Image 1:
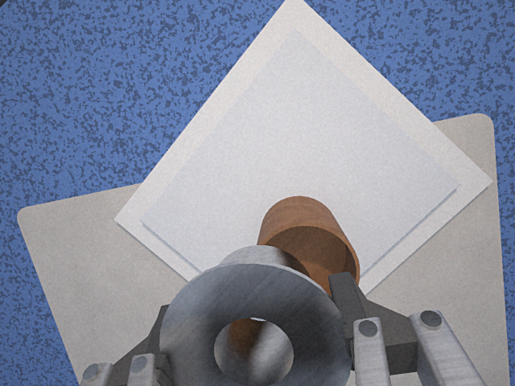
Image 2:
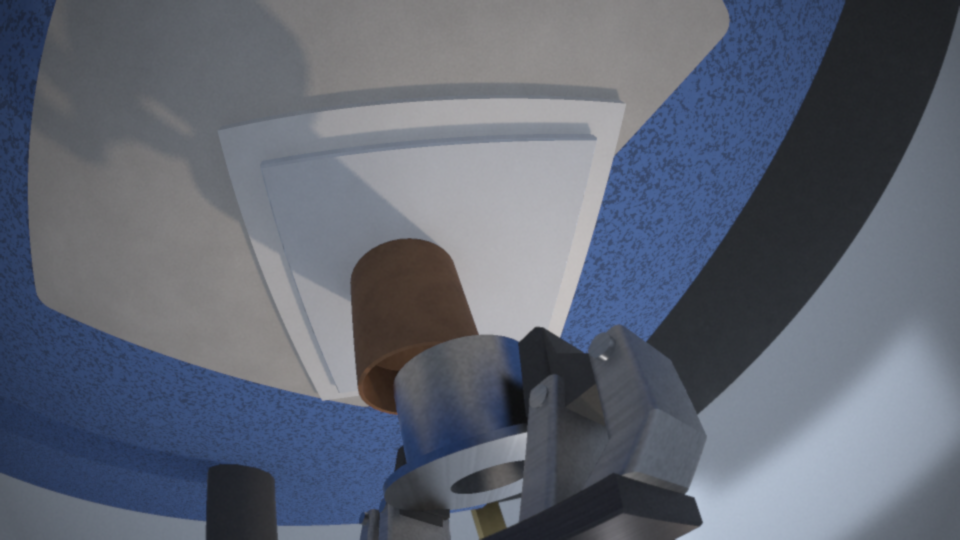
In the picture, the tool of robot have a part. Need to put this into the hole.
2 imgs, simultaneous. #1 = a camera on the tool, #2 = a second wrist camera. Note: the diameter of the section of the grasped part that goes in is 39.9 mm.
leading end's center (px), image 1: (261,294)
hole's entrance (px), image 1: (305,273)
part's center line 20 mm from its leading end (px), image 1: (256,329)
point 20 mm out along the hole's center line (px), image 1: (309,301)
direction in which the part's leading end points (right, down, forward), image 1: [0.09, -0.20, 0.98]
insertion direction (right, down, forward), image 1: [0.09, -0.20, 0.98]
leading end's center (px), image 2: (463,379)
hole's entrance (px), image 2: (425,383)
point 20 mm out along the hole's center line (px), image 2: (438,438)
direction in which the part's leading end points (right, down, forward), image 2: [-0.27, -0.65, 0.71]
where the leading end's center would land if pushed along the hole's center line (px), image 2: (455,352)
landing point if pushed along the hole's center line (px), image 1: (263,281)
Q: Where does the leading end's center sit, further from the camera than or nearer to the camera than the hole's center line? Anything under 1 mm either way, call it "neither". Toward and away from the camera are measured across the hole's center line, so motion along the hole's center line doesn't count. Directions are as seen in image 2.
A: nearer
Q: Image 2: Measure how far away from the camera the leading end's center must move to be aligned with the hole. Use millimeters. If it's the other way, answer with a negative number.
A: 13.2
